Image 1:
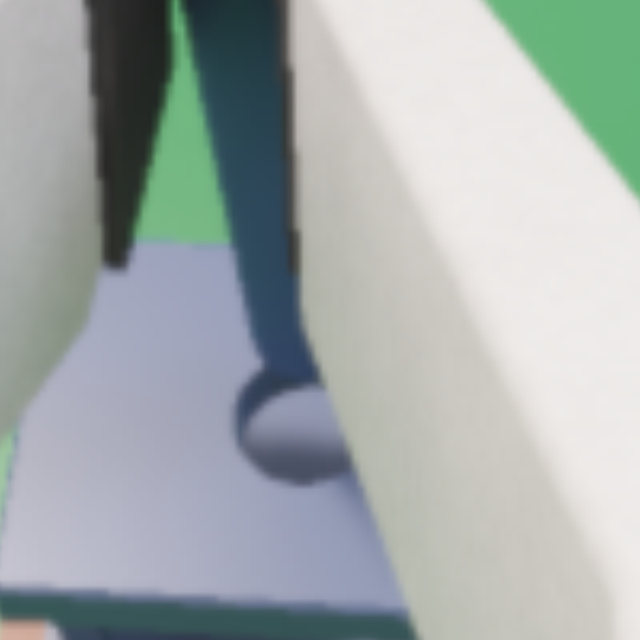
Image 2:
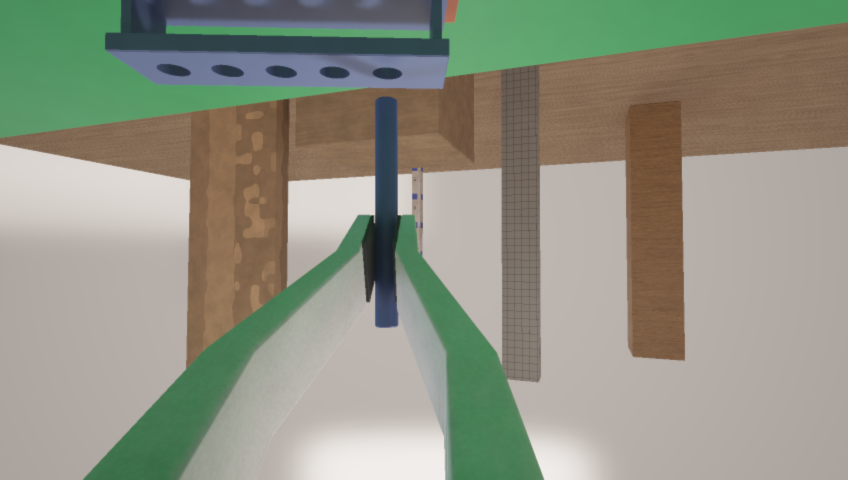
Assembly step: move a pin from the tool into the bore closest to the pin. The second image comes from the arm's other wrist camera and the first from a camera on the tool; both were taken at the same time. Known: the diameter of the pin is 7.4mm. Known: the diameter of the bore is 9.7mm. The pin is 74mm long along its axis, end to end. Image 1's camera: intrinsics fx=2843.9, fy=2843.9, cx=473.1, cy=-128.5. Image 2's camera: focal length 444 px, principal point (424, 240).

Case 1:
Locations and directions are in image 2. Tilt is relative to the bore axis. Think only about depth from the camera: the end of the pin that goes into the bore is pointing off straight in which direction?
Away from the camera
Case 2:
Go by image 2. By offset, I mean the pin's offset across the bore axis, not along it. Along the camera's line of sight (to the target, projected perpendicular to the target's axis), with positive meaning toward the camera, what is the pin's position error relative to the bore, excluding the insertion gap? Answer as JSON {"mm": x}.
{"mm": -2.3}
